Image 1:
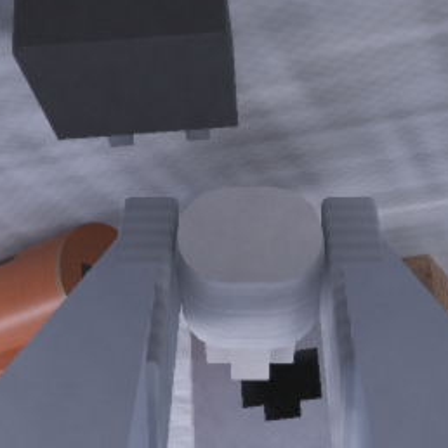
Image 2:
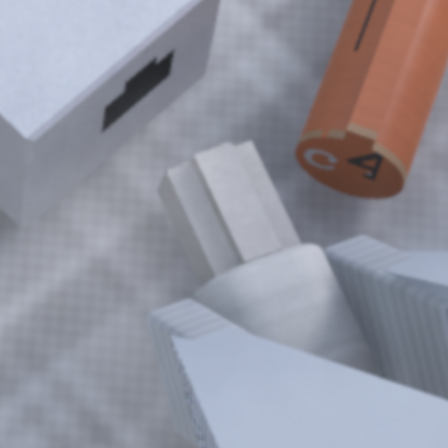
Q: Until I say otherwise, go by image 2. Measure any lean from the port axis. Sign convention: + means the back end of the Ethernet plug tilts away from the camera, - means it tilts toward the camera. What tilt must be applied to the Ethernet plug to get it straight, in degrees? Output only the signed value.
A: +3
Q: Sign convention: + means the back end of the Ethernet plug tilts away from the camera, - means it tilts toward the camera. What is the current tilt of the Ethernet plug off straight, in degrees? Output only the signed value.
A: -3
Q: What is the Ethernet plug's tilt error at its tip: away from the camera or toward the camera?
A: The tip is off by 3° away from the camera.
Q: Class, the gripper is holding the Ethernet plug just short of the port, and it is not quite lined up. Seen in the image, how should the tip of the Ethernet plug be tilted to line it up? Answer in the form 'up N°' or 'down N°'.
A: down 21°
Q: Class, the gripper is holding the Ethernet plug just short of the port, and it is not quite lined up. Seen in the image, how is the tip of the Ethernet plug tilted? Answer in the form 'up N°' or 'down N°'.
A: up 21°
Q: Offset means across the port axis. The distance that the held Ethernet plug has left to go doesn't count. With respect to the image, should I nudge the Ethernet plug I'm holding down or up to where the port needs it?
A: up
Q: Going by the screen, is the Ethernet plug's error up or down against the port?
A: The error is down on the screen.
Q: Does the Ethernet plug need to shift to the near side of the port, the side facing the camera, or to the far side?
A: near
